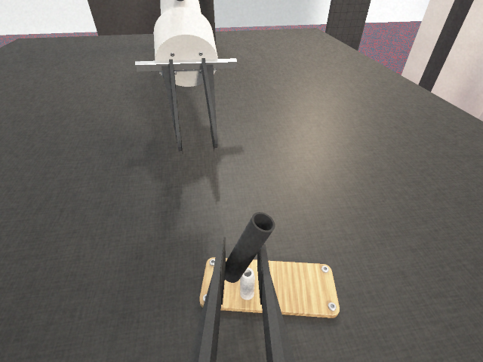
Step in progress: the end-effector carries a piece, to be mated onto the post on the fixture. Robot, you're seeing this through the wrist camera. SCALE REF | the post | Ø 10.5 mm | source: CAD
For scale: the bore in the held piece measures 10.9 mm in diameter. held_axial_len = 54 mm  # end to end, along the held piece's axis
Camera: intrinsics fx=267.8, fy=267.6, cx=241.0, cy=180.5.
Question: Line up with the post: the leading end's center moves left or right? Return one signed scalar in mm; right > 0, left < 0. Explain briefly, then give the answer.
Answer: Leading end at (231, 273), post at (247, 273)
Gap along the axis ≈ 3.8 mm
Pushed straight on, it lands at (231, 276)
Its miss has a component of 16.4 px left
Scale that way ≈ 1.52 px/mm
Offset = 16.4 / 1.52 = 10.8 mm
=> 10.8
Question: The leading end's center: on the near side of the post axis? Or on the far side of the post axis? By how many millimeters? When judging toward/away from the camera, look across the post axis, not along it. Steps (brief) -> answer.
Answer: Leading end at (231, 273), post at (247, 273)
Gap along the axis ≈ 3.8 mm
Pushed straight on, it lands at (231, 276)
Its miss has a component of 3.1 px to the near side
Scale that way ≈ 1.39 px/mm
Offset = 3.1 / 1.39 = 2.2 mm
=> Near side, 2.2 mm
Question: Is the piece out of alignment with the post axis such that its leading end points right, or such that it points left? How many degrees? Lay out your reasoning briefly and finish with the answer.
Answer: Leading end at (231, 273)
50 mm back along its center line: (260, 226)
If it were straight, that would be at (228, 222)
The difference has a component of 32.0 px right
At about 1.89 px/mm, that's 32.0 / 1.89 = 16.9 mm
Its top leans asin(16.9 / 50) = 20° that way, so its leading end points left
=> Left, 20 deg
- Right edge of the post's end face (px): (253, 273)
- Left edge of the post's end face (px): (241, 273)
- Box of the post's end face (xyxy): [241, 267, 253, 278]
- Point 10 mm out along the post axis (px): (247, 264)
